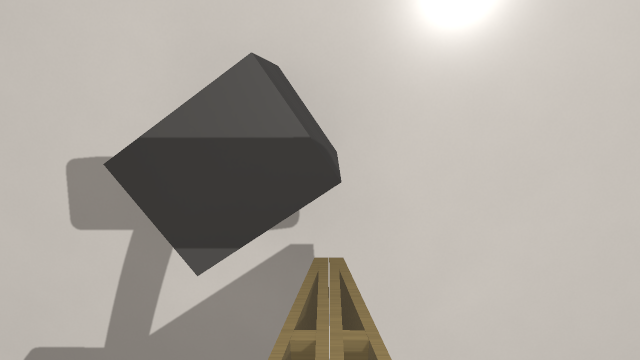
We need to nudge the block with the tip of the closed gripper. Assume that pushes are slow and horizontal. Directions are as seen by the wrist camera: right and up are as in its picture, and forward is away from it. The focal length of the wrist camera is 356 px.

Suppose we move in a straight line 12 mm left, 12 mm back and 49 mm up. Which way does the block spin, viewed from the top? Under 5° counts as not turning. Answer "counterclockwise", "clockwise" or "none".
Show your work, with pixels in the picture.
The push goes from (329, 280) to (283, 105).
In the picture, it goes mostly up.
The center of mass is at (243, 156). Projected to the push's height, it's at (239, 160).
The push's line passes right of the center of mass.
Pushing up, right of the center of mass, turns it counterclockwise.
Answer: counterclockwise
